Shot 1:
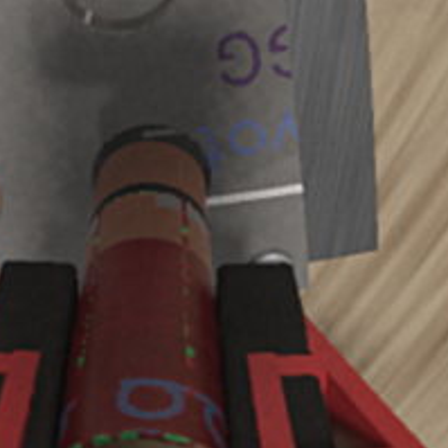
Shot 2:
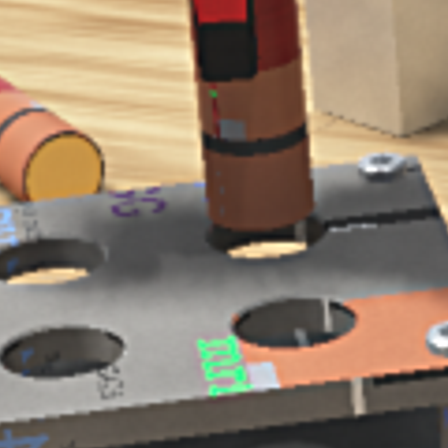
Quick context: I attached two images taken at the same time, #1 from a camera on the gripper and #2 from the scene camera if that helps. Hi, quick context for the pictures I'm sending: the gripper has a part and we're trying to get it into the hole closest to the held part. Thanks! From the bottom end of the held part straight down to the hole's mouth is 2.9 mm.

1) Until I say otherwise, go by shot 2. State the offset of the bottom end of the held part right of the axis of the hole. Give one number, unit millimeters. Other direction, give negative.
-0.4
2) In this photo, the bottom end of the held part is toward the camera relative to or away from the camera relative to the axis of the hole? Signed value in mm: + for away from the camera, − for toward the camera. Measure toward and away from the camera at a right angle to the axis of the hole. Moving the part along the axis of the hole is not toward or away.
0.0
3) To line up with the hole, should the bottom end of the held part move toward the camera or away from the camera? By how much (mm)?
0.0 mm
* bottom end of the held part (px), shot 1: x=150, y=186
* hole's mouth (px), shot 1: x=151, y=177
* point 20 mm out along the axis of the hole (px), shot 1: x=148, y=264
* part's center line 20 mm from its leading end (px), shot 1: x=147, y=276
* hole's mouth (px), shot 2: x=265, y=231
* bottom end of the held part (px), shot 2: x=261, y=211
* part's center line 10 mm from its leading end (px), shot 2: x=255, y=141
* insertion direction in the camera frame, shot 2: [0.09, 0.93, 0.34]
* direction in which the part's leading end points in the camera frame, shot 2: [0.09, 0.93, 0.35]
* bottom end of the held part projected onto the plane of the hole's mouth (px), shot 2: x=263, y=231
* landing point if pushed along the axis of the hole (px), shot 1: x=151, y=175
